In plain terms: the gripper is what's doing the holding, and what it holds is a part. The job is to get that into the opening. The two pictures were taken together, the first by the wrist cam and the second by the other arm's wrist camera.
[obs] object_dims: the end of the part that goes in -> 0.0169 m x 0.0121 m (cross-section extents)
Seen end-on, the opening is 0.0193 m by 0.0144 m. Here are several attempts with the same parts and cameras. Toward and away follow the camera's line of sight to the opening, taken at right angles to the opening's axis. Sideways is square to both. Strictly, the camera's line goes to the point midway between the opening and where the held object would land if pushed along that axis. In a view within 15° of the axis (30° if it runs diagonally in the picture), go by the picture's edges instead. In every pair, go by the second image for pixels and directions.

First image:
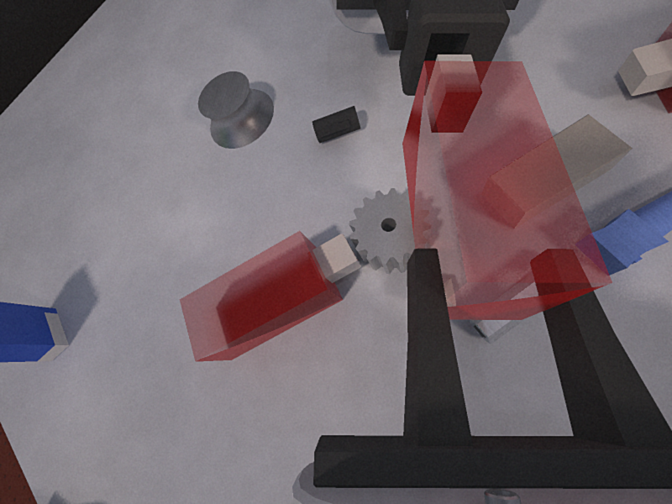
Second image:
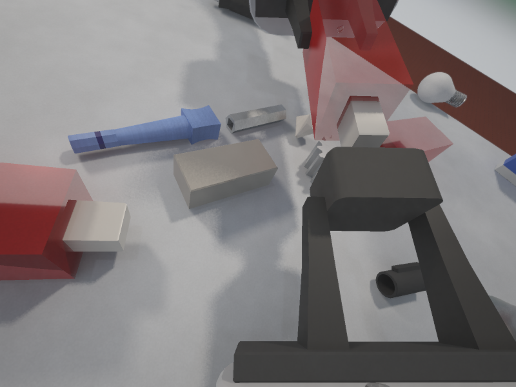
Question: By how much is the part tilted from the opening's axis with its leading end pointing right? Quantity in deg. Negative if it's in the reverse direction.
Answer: 0
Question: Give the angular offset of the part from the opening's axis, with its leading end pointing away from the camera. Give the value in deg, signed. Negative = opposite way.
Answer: 0
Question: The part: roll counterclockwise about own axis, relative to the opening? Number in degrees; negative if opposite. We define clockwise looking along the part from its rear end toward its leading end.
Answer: 0
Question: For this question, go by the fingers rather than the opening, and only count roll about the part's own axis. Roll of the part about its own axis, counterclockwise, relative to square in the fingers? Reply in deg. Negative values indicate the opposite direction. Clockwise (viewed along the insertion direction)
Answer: 0

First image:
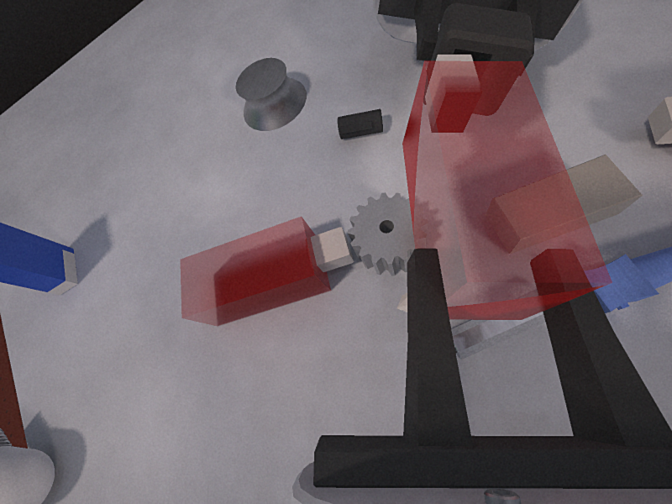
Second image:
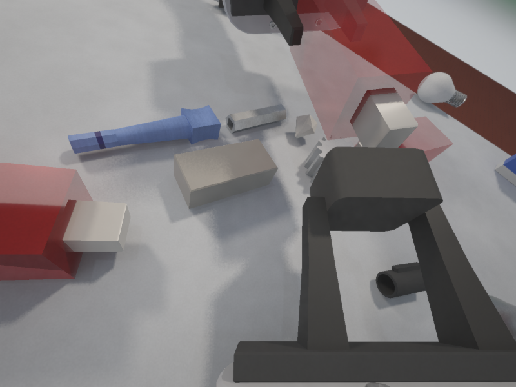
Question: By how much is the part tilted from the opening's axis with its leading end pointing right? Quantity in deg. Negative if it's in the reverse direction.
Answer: 9
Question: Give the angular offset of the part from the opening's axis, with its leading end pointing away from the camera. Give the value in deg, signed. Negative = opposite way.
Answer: 6
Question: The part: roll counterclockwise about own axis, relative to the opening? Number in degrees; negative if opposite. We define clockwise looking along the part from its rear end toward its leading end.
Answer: 2
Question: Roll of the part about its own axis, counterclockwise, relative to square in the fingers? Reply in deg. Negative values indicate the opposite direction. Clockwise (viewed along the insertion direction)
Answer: 0

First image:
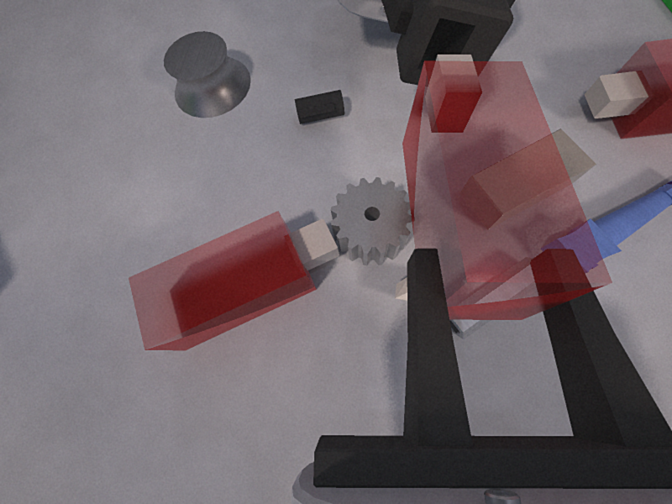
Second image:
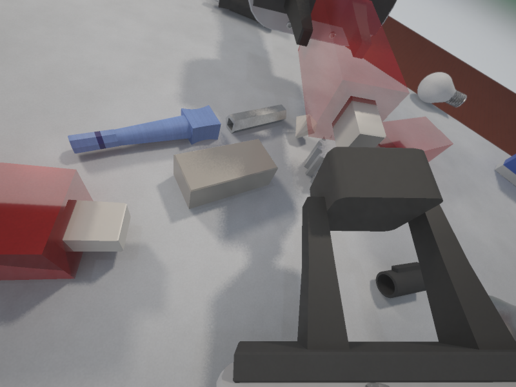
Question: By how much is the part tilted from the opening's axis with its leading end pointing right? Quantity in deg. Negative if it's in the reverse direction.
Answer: 0
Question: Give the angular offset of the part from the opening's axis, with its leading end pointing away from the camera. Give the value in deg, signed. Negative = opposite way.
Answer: 0
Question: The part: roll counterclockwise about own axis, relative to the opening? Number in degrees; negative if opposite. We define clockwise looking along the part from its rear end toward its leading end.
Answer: 10
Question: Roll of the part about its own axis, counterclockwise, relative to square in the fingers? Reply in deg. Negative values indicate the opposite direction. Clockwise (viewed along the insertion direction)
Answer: 0

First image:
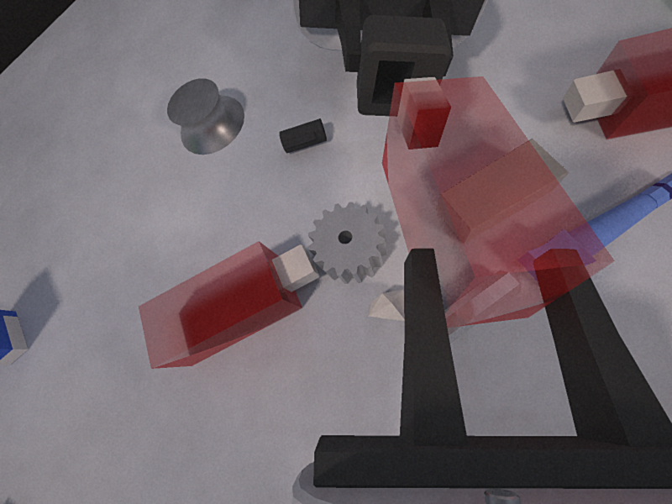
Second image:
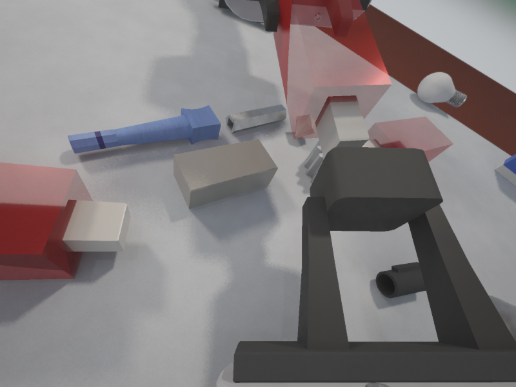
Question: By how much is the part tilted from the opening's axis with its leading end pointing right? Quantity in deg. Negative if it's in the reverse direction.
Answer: 3
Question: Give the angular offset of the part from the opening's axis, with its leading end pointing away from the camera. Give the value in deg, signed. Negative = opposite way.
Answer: 10
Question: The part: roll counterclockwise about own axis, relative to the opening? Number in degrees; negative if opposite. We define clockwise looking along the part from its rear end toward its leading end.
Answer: 3
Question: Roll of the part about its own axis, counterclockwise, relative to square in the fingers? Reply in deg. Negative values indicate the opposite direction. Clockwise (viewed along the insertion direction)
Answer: 0
